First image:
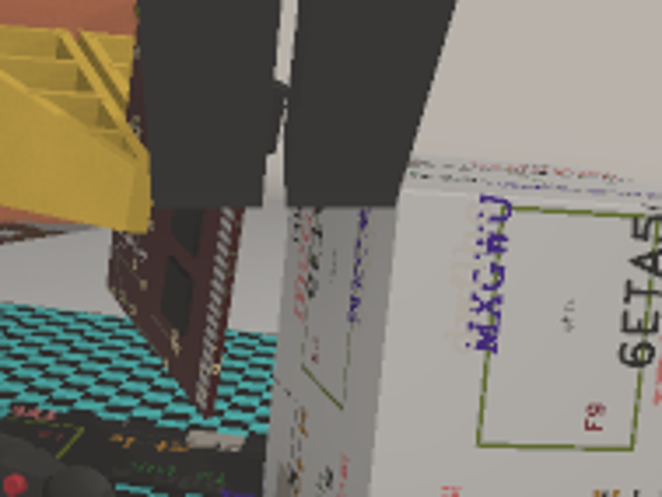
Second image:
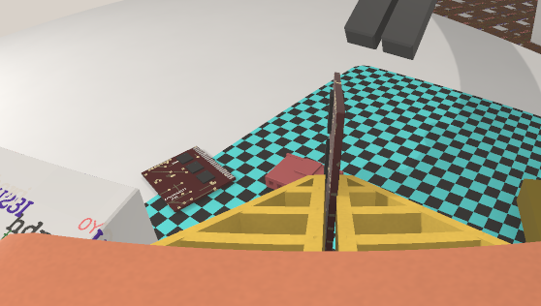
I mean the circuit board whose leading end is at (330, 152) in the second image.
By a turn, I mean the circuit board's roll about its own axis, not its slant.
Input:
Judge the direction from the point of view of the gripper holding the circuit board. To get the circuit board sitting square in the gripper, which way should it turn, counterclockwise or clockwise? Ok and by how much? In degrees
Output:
counterclockwise, 4.5 deg

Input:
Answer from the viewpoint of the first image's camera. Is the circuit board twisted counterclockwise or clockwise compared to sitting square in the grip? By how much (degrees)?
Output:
counterclockwise, 4.5 deg

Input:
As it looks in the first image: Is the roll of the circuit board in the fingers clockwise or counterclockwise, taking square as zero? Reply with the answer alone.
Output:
counterclockwise

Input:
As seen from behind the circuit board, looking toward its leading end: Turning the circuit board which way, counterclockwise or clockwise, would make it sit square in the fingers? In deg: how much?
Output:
counterclockwise, 4.5 deg

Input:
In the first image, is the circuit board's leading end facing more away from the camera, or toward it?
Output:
toward
